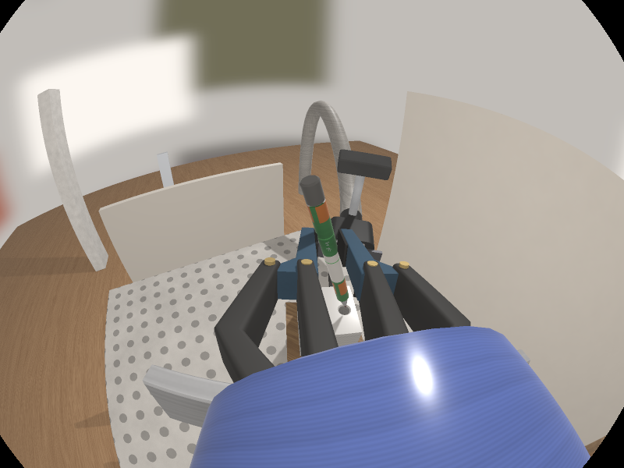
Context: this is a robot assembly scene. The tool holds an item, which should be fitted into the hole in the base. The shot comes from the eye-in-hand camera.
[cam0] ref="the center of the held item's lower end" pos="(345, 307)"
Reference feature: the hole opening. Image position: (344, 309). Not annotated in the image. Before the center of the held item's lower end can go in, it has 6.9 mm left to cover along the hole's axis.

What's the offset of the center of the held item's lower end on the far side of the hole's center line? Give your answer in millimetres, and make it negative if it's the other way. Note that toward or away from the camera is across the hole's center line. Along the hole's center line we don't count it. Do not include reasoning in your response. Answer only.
-1.8

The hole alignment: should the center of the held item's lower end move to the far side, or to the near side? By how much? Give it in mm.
1.8 mm to the far side

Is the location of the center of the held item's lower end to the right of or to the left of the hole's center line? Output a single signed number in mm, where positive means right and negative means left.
0.5

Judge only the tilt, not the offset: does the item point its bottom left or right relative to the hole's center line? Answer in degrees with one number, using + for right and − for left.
13

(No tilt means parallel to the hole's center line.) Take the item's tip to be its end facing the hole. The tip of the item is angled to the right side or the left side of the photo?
It is angled to the right side.

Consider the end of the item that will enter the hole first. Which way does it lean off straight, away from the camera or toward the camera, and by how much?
Away from the camera, 14°
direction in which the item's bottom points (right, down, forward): [0.27, 0.69, 0.67]
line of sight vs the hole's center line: 38°
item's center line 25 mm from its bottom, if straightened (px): (350, 290)
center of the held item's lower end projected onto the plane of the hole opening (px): (344, 311)
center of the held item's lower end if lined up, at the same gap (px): (345, 305)
